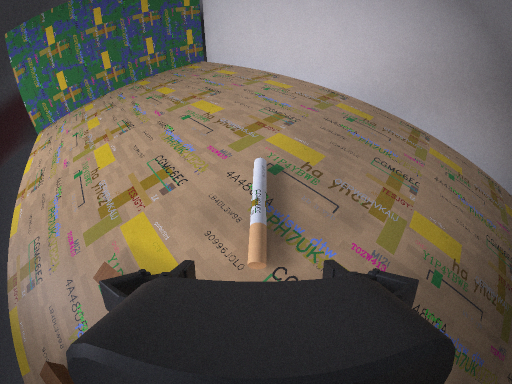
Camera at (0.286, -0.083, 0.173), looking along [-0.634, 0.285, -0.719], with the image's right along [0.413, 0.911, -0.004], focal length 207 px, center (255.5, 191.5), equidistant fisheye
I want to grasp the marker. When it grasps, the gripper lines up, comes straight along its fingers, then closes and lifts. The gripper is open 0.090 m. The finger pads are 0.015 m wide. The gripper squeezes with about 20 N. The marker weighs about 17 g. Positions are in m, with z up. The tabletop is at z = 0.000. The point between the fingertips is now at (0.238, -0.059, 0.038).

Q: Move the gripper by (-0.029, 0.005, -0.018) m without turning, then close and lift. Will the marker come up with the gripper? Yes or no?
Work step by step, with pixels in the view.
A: Open fingertips: (197, 247) and (303, 248)
Their height above the table: 0.020 m
Way in: clear.
The fingers overlap it by 0.003 m from their tips.
They meet a corner or a slope.
That's too steep for friction to hold.
Answer: No

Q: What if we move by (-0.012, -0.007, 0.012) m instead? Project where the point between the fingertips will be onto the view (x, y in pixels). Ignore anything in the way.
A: (241, 254)

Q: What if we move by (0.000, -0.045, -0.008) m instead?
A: (200, 299)
